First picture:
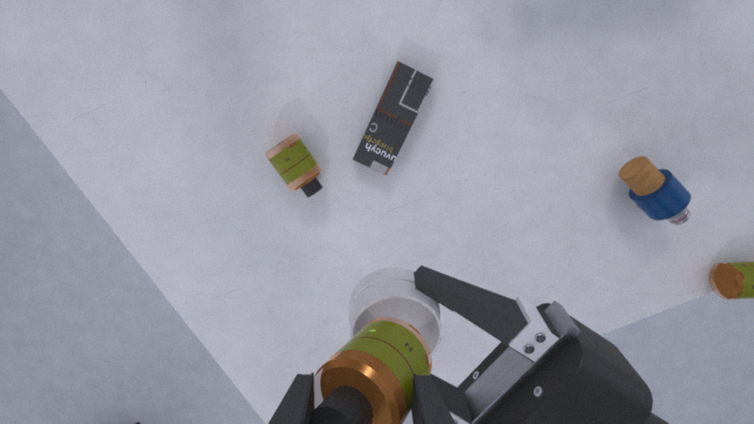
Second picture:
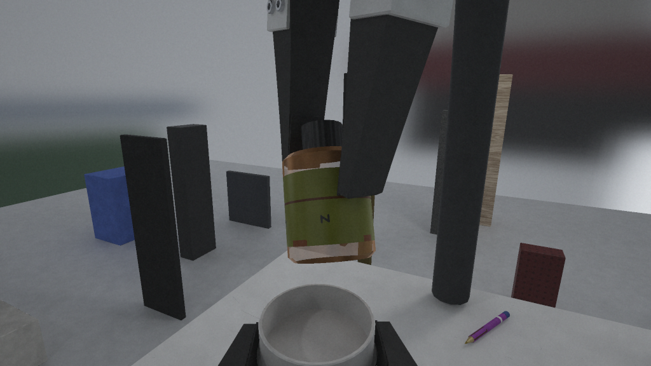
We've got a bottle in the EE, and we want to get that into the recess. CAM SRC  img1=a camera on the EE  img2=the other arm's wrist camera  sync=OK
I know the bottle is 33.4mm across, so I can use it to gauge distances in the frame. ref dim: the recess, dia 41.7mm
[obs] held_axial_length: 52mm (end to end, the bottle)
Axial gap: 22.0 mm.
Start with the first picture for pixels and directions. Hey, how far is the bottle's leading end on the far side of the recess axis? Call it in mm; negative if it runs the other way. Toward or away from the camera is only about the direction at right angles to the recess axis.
-8

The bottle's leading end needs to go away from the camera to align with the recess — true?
yes

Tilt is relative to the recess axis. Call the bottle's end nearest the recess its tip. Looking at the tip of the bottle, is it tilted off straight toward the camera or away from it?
Away

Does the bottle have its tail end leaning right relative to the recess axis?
no

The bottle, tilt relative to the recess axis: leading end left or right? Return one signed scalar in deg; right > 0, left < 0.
23.8
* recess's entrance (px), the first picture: (396, 334)
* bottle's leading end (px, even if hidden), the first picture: (395, 353)
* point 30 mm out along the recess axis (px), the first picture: (400, 382)
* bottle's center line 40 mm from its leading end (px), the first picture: (350, 408)
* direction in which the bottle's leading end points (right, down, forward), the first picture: [0.41, -0.15, 0.90]
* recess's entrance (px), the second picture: (317, 318)
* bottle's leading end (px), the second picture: (332, 259)
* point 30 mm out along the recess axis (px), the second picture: (316, 249)
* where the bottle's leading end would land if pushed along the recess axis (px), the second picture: (331, 307)
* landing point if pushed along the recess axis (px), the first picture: (392, 320)
